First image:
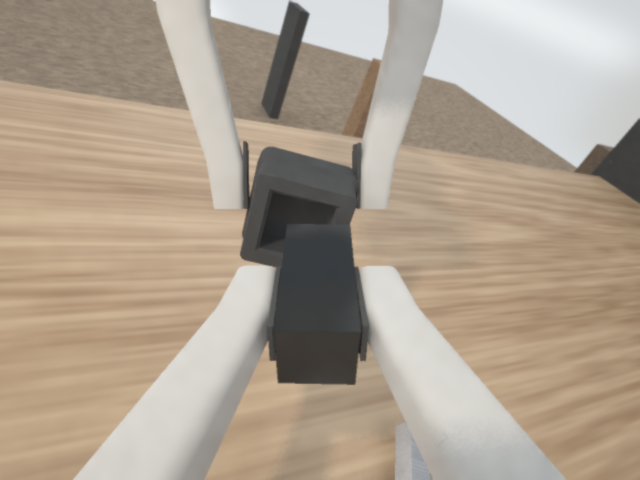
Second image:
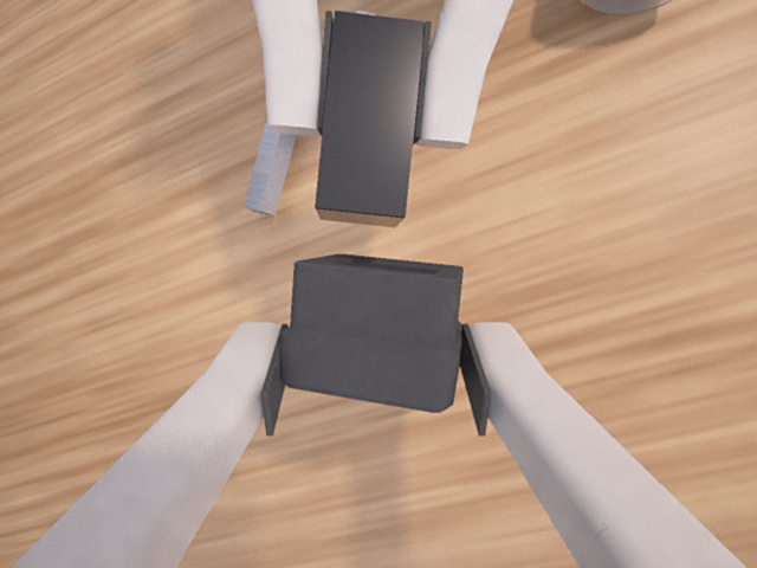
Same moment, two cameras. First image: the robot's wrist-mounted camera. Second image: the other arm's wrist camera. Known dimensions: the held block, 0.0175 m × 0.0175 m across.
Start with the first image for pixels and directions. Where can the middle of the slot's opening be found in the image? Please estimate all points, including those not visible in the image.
(296, 229)
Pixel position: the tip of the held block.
(318, 248)
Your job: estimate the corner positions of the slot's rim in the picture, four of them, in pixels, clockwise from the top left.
(272, 193), (336, 209), (318, 263), (258, 249)
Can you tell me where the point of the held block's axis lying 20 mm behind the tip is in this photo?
(317, 298)
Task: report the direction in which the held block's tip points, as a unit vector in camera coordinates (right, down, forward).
[0.02, -0.57, 0.82]
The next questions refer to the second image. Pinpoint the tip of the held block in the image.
(359, 219)
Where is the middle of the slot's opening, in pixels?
(387, 264)
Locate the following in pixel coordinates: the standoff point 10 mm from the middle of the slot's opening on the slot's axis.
(391, 215)
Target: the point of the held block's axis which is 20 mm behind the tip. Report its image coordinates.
(368, 124)
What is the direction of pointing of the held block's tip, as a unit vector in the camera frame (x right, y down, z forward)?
[-0.10, 0.99, -0.02]
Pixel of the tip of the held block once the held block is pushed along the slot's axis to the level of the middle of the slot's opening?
(355, 260)
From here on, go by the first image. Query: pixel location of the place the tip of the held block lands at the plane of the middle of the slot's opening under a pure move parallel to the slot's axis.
(318, 234)
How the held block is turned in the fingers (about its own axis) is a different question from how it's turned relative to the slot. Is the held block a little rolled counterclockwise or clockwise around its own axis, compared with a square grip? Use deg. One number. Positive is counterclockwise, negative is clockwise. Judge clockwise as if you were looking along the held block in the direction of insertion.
+0.1
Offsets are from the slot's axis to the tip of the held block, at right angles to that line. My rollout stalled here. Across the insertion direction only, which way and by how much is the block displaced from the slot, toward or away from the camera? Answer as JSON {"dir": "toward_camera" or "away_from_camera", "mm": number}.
{"dir": "away_from_camera", "mm": 1.4}
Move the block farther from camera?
No
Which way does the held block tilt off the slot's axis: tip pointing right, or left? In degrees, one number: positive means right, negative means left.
+0.8
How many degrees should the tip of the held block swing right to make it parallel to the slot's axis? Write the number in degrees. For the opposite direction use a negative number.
-0.8
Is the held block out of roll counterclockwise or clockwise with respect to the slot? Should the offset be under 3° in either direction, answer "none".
counterclockwise
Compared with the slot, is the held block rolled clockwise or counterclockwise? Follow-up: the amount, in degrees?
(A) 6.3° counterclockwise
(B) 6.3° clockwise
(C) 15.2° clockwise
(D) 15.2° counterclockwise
D
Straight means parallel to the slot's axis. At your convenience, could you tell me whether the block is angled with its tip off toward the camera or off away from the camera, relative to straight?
Toward
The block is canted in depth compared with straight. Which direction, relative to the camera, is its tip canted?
Toward the camera
